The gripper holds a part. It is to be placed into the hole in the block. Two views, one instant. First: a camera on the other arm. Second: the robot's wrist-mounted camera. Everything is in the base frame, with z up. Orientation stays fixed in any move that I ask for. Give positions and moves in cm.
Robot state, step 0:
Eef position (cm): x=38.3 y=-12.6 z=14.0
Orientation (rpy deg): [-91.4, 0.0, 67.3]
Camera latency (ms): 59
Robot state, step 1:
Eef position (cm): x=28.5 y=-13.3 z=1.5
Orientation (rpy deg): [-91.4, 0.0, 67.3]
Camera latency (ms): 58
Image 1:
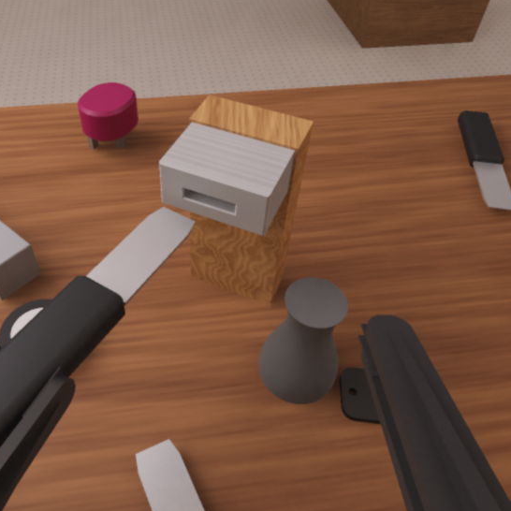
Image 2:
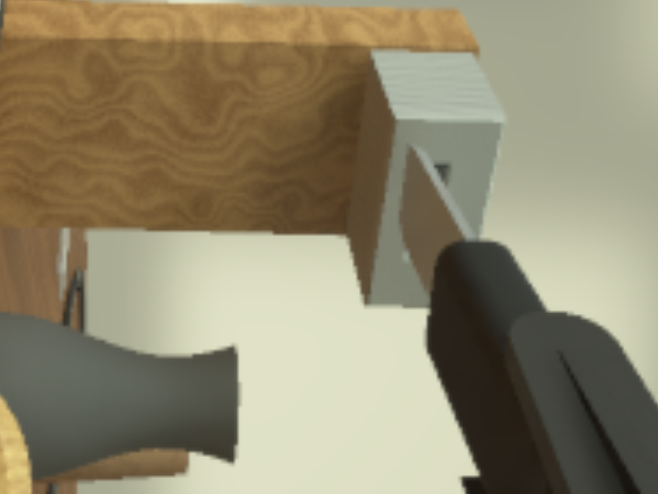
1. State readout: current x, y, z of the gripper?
x=28.5 y=-13.3 z=1.5
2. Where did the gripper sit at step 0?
x=38.3 y=-12.6 z=14.0
